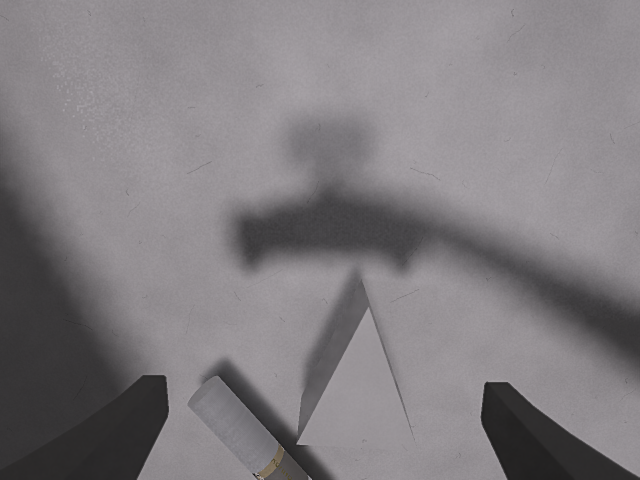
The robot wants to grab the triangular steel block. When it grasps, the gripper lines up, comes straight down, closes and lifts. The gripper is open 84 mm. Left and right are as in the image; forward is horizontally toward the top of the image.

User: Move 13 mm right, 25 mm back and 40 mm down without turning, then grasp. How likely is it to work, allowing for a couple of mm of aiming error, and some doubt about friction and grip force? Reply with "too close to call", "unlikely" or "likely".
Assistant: likely
